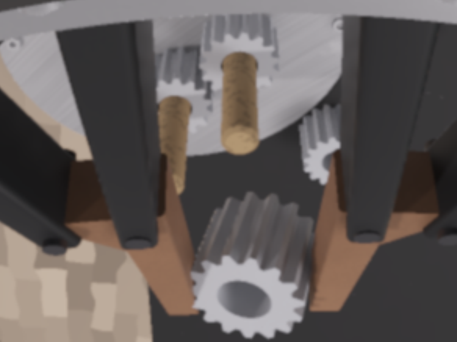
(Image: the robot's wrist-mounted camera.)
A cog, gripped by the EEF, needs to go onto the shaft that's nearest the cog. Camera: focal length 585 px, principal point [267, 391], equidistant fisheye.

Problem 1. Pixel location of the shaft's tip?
[239, 143]
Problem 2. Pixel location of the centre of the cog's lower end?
[264, 235]
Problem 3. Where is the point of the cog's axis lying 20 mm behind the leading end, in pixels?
[247, 290]
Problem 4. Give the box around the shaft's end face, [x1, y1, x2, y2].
[225, 132, 254, 153]
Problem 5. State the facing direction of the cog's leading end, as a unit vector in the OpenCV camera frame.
[0.21, -0.83, 0.52]
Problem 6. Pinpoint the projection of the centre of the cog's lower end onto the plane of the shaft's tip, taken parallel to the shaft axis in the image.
[260, 138]
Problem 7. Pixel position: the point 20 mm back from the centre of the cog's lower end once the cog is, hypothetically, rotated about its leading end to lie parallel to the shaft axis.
[267, 298]
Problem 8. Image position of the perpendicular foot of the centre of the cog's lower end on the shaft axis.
[240, 240]
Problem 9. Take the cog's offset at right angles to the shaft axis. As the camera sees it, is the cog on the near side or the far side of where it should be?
the near side
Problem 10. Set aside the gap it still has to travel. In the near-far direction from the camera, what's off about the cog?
It's too near the camera.
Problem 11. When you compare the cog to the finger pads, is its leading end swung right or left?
Right
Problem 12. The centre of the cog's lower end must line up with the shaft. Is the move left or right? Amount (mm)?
Left, 6.3 mm
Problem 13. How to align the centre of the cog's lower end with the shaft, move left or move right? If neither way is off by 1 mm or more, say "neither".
Left
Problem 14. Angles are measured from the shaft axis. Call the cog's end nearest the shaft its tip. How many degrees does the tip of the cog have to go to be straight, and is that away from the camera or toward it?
7°, toward the camera
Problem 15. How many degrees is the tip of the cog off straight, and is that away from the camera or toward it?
7°, away from the camera
